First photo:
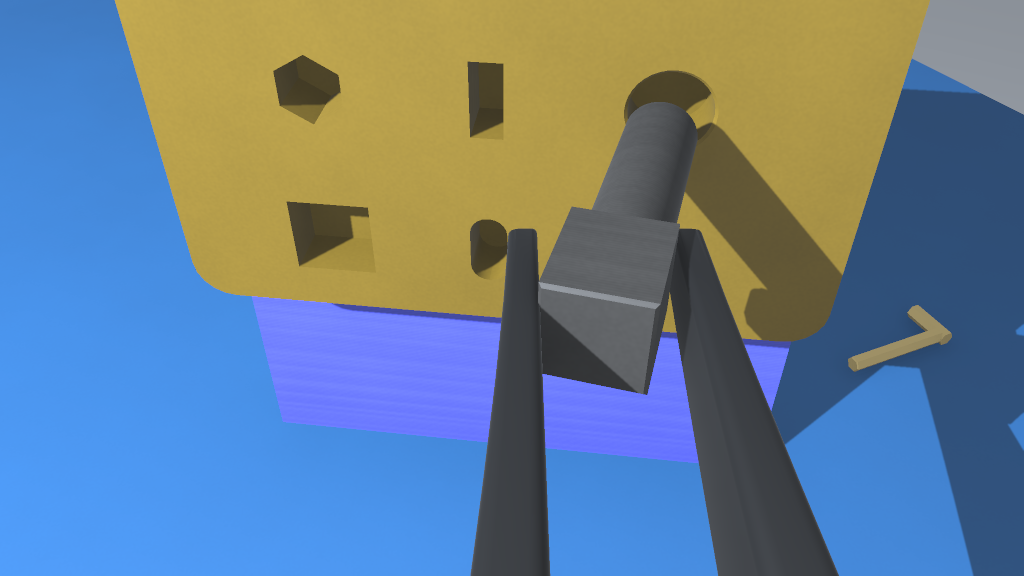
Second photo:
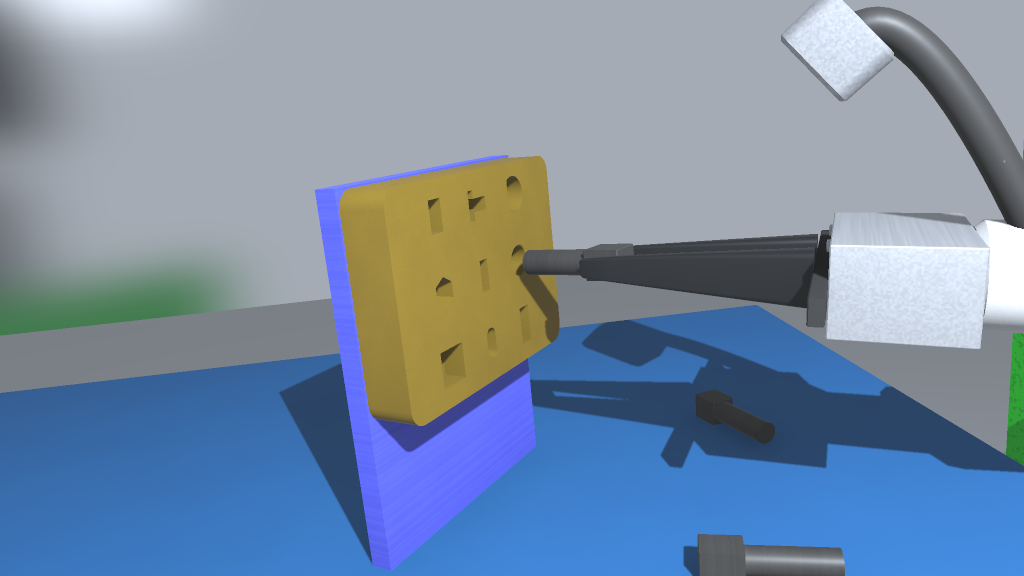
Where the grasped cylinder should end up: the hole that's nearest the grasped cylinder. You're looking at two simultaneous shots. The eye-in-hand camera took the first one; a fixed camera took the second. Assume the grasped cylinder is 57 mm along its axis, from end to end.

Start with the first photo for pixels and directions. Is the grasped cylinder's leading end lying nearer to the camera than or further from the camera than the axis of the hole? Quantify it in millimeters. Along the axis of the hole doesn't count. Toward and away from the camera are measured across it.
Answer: 0 mm
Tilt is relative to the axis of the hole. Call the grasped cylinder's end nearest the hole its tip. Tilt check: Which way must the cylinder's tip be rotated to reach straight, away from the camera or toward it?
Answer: The tip must be rotated 4.1° toward the camera.
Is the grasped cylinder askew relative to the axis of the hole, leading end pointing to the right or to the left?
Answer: Right
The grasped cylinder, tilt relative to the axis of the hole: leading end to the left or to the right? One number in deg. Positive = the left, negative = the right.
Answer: -8.4
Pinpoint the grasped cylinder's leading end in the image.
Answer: (660, 135)
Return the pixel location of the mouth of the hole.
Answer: (670, 113)
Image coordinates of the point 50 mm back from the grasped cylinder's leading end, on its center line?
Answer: (605, 306)
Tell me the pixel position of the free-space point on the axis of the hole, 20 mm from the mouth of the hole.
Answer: (672, 173)
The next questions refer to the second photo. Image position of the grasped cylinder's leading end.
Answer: (530, 262)
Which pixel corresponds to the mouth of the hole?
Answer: (519, 260)
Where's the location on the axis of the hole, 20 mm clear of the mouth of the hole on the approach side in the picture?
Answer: (553, 261)
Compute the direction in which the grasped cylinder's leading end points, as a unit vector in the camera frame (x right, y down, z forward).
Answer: [-0.76, -0.02, 0.65]
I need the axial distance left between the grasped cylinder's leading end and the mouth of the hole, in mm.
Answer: 7 mm
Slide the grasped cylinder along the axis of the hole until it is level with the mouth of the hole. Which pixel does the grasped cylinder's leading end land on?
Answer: (517, 262)
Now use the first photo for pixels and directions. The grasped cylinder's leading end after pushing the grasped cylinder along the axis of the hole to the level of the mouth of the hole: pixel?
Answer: (660, 114)
